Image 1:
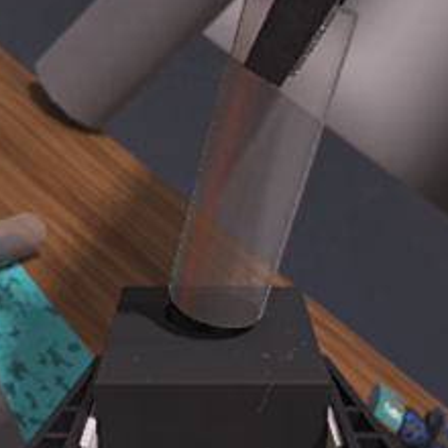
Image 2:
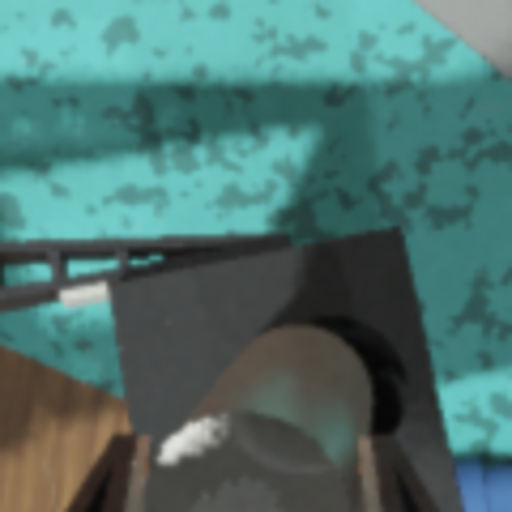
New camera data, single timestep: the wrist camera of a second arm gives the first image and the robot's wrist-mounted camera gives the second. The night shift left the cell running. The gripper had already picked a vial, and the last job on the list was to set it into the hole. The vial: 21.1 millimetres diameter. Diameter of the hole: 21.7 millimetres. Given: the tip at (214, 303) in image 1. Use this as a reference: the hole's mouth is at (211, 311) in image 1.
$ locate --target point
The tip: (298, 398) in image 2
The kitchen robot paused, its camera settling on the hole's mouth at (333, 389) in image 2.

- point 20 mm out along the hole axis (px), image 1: (211, 227)
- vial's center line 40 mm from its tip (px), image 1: (264, 132)
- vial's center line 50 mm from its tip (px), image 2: (261, 480)
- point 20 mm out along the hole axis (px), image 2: (333, 375)
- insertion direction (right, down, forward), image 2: [0.04, 0.29, 0.96]
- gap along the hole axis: 4.4 mm
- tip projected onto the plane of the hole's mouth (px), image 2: (299, 401)
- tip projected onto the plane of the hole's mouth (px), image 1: (214, 321)

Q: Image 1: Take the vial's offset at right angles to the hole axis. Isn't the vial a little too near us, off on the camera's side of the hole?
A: Yes

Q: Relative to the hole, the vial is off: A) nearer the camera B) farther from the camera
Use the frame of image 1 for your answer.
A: A

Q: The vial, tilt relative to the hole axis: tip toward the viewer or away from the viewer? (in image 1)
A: away

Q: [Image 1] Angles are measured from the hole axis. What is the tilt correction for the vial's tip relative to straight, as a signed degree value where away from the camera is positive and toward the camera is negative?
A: -6°

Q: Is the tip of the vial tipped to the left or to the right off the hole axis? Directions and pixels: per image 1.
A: left

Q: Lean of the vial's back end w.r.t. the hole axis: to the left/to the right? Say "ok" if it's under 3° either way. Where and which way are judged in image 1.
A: right

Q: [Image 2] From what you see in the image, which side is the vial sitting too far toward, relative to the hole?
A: The left

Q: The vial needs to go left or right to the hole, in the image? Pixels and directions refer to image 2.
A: Right
